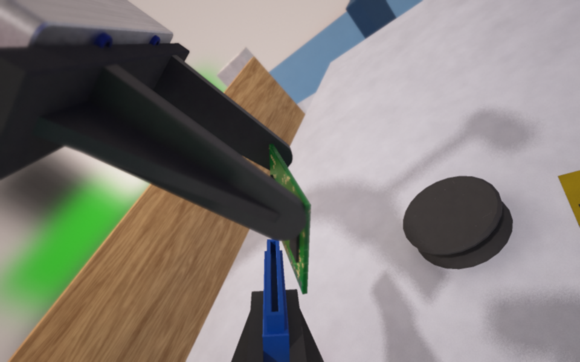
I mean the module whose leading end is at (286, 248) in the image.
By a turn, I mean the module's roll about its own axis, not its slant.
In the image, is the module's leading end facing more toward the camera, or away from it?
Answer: away

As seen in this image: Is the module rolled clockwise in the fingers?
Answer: no

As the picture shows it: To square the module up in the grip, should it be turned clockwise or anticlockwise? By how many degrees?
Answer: 12 deg clockwise

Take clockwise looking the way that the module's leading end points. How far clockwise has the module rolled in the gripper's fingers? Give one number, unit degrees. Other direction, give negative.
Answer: -12
